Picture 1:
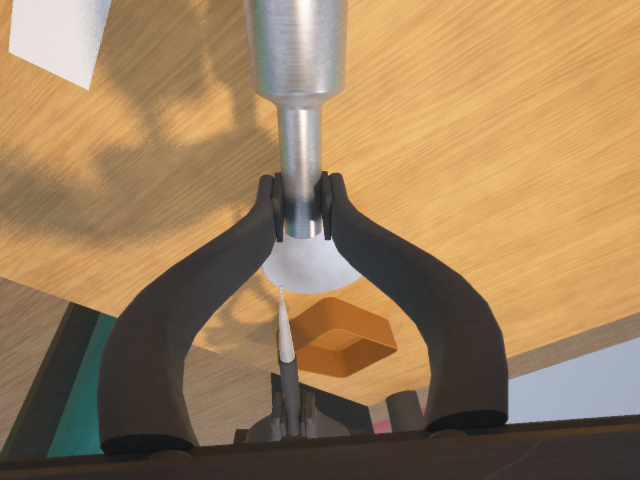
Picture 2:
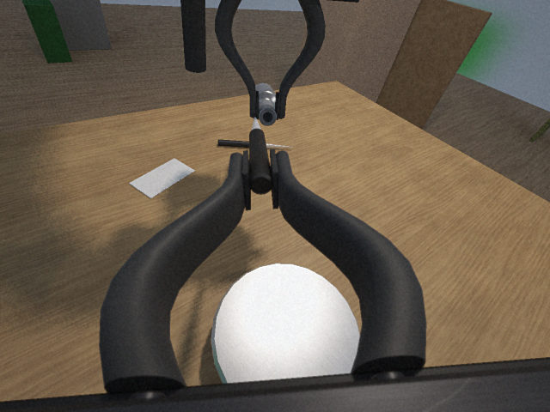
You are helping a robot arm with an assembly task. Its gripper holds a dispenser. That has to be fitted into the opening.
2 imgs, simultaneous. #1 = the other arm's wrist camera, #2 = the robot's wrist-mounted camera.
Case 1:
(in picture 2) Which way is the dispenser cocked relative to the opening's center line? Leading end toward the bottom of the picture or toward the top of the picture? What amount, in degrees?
up, 1.1°
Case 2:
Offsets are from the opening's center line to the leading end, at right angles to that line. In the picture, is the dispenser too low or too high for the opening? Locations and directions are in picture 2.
It's too high in the picture.
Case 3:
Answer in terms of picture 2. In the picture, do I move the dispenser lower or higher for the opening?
Move it lower in the picture.
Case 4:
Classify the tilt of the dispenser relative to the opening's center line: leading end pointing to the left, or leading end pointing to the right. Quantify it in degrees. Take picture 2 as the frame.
left, 0.8°
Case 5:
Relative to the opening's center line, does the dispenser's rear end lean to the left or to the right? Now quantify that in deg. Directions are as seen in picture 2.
right, 0.8°
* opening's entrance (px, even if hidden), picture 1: (303, 230)
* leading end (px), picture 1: (280, 285)
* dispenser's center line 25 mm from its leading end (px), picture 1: (284, 328)
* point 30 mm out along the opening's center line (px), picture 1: (305, 290)
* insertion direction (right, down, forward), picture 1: [0.00, -0.87, -0.49]
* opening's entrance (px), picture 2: (267, 117)
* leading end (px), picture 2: (255, 118)
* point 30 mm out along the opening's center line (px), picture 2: (269, 125)
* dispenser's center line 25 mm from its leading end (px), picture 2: (255, 127)
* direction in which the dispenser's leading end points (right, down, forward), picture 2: [-0.08, -0.49, 0.87]
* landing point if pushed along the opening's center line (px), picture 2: (254, 111)
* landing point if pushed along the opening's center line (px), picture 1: (276, 235)
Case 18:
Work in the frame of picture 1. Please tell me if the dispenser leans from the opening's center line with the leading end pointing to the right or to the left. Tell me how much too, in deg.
left, 0.9°
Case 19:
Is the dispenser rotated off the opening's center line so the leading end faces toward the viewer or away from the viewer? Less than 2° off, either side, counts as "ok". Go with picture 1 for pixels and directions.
ok
